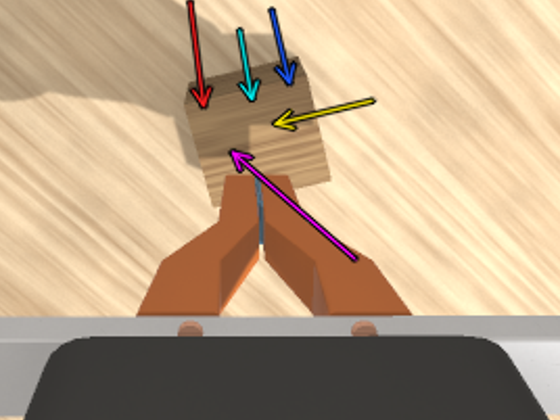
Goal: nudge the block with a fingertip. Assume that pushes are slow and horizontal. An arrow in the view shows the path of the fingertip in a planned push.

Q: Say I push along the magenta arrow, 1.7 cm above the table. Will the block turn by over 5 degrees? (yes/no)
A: yes
